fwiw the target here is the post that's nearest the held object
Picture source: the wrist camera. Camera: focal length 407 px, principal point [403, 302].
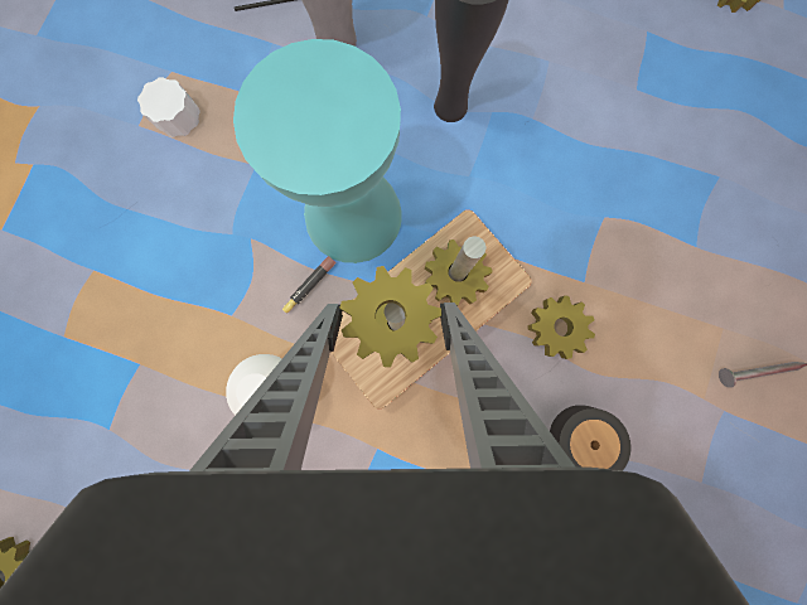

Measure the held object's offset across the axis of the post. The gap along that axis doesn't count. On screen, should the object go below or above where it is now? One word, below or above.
above
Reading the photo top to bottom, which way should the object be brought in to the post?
Toward the top
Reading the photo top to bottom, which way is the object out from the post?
Toward the bottom
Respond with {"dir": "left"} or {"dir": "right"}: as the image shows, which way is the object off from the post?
{"dir": "left"}
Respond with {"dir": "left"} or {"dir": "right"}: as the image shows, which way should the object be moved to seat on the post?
{"dir": "right"}
